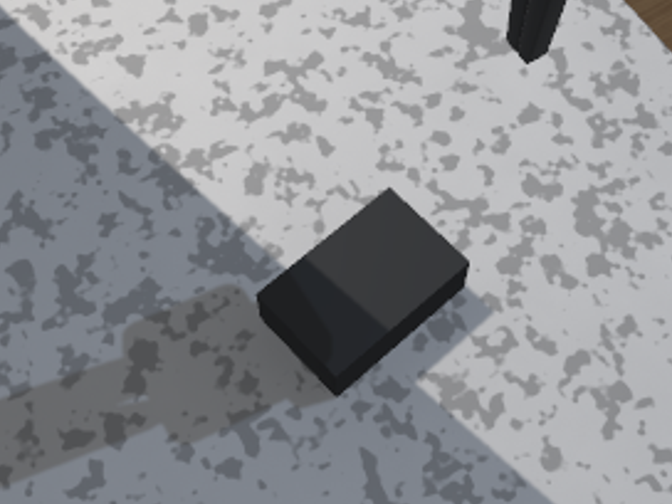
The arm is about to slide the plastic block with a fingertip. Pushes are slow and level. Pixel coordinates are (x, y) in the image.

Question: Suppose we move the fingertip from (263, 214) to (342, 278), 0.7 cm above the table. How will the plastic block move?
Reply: It slides along with almost no turn.
